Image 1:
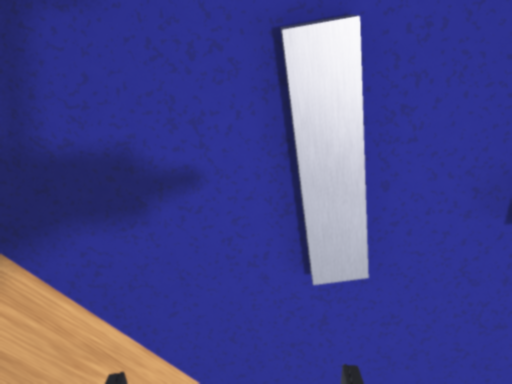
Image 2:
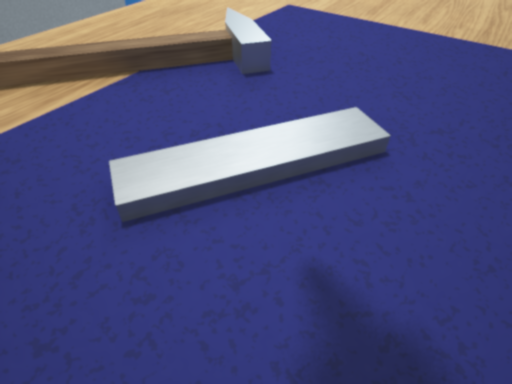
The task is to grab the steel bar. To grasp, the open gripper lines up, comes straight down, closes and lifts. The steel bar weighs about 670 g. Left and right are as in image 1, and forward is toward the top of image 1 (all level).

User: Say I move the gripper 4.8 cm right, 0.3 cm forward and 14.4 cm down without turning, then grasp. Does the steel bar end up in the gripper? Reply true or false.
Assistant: true
